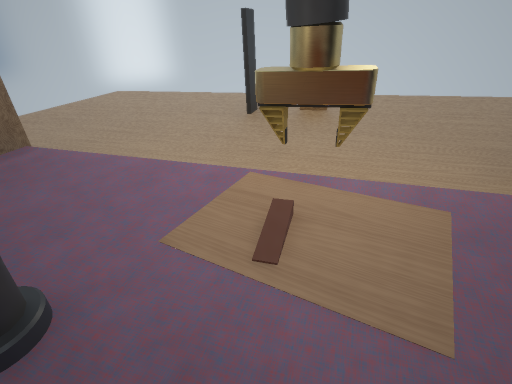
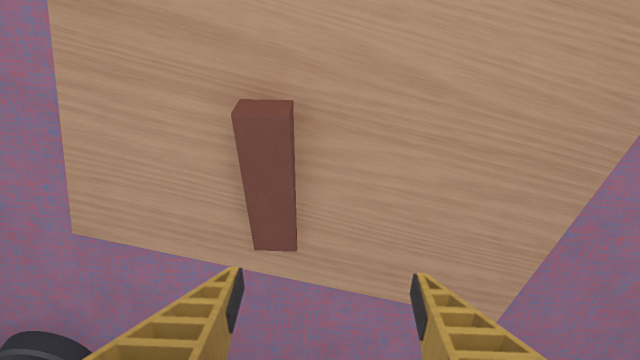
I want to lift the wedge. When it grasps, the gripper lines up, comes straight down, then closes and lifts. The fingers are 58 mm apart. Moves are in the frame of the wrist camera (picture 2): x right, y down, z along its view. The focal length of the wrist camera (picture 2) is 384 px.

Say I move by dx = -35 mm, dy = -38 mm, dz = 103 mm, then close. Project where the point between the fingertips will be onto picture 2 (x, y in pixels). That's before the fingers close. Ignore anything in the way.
[267, 174]

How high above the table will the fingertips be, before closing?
10 mm

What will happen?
It's held firmly, and lifts cleanly.

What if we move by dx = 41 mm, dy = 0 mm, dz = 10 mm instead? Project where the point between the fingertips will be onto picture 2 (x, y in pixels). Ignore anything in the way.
[437, 273]

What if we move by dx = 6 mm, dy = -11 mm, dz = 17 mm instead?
[342, 241]

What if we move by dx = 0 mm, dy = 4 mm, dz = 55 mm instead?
[324, 258]

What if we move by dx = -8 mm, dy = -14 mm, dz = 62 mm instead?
[308, 221]

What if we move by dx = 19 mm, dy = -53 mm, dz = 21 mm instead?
[373, 135]

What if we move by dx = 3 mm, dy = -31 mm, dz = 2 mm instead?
[336, 191]

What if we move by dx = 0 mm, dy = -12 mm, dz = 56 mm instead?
[324, 226]

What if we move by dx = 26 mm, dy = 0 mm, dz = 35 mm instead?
[384, 259]
